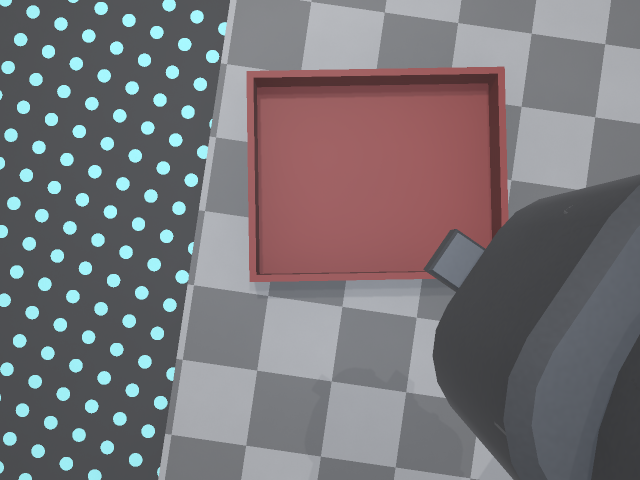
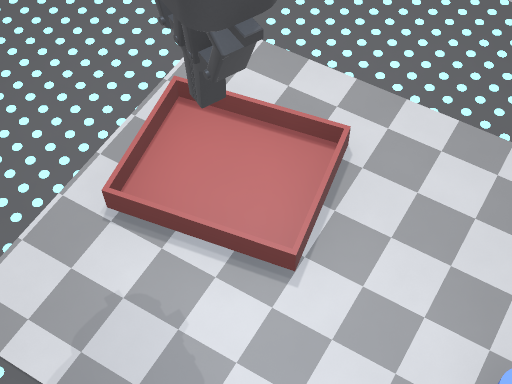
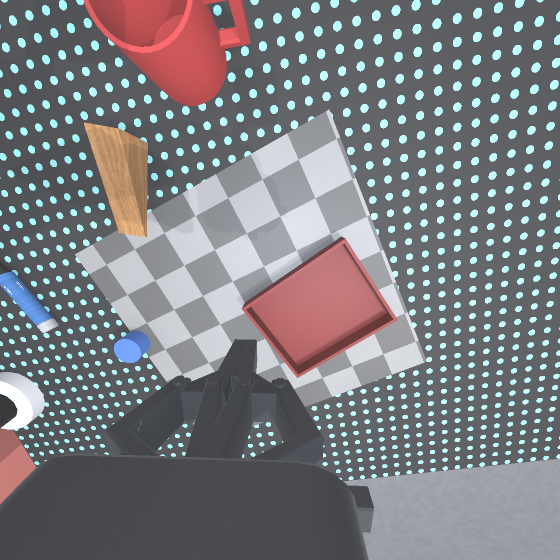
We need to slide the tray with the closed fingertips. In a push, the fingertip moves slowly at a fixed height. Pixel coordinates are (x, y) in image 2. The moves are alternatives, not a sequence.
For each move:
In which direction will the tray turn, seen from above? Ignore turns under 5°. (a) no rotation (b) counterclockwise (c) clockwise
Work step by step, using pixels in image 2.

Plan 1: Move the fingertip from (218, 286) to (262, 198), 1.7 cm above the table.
Center of mass: (230, 170)
Looking along the push, its line passes 3.6 cm right of the center of mass.
Pushing on the right turns it counterclockwise.
Answer: b

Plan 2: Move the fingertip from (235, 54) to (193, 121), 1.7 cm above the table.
Center of mass: (230, 170)
Looking along the push, its line passes 4.3 cm right of the center of mass.
Pushing on the right turns it counterclockwise.
Answer: b

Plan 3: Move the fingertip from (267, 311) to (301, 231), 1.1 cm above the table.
Center of mass: (230, 170)
Looking along the push, its line passes 7.0 cm right of the center of mass.
Pushing on the right turns it counterclockwise.
Answer: b

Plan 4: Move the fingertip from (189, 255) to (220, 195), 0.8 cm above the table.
Center of mass: (230, 170)
Looking along the push, its line passes 0.2 cm right of the center of mass.
That leaves almost no lever to turn it.
Answer: a

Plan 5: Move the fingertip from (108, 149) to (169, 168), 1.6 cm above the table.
Center of mass: (230, 170)
Looking along the push, its line passes 2.1 cm right of the center of mass.
Pushing on the right turns it counterclockwise.
Answer: b

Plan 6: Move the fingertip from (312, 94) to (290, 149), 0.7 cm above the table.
Center of mass: (230, 170)
Looking along the push, its line passes 3.8 cm left of the center of mass.
Pushing on the left turns it clockwise.
Answer: c
